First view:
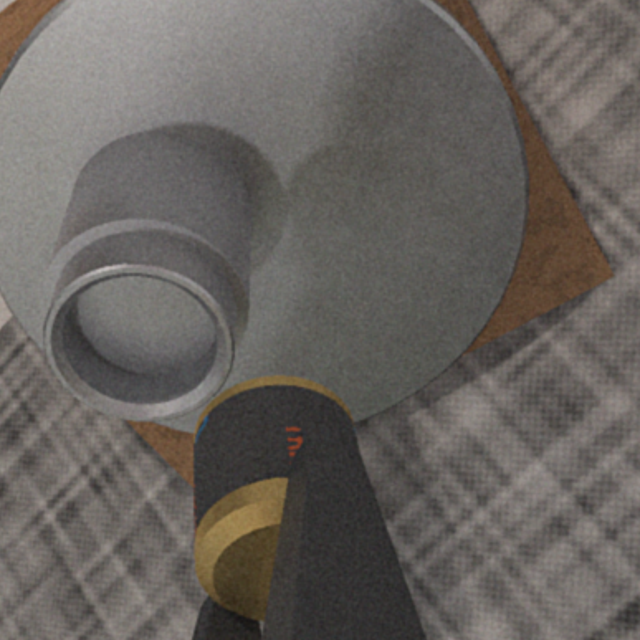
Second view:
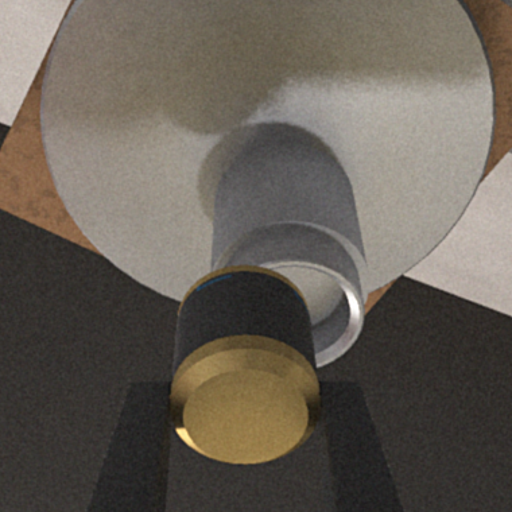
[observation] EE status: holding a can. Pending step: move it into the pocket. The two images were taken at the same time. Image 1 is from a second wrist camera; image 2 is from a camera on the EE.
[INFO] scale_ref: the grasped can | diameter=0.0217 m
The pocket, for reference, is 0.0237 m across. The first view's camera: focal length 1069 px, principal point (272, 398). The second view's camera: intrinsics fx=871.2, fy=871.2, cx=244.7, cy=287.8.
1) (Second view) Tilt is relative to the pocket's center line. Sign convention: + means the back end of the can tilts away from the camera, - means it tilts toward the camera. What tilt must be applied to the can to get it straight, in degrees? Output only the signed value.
+4.3
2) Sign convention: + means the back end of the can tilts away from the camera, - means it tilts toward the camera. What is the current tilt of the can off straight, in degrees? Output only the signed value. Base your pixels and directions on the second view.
-4.3
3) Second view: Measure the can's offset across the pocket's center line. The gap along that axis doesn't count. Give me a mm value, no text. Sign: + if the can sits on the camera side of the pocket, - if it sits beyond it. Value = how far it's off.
19
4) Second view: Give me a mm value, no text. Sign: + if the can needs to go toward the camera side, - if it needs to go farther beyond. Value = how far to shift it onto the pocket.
-19
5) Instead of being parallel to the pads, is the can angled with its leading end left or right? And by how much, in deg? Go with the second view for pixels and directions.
Left, 0.7 deg
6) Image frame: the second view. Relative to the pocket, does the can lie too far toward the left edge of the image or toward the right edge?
It lies too far toward the left edge.
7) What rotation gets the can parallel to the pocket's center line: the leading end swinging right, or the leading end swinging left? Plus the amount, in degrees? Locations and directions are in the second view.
Right, 0.9 deg
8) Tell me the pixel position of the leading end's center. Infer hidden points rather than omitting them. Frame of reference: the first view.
(273, 428)
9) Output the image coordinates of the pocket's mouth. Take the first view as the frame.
(138, 348)
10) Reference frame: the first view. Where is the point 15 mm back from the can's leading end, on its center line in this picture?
(281, 508)
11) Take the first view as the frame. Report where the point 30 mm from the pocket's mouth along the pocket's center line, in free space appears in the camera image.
(115, 481)
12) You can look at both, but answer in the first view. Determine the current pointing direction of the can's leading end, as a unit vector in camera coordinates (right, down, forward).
[-0.06, -0.64, 0.76]
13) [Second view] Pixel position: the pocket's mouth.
(291, 319)
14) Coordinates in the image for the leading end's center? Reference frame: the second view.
(243, 313)
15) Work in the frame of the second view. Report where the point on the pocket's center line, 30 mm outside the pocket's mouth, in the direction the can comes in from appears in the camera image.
(299, 431)
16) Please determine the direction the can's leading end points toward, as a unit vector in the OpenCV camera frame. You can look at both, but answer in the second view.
[-0.01, -0.55, 0.84]
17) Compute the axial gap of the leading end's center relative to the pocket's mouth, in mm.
21 mm
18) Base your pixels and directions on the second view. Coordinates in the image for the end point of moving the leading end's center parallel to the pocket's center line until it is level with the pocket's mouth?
(243, 243)
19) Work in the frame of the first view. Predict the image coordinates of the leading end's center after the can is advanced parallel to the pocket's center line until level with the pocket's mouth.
(273, 342)
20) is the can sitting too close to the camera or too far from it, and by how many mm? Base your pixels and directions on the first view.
too close to the camera, 3 mm
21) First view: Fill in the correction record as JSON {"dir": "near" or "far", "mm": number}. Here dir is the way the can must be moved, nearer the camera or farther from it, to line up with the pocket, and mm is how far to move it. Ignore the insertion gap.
{"dir": "far", "mm": 3}
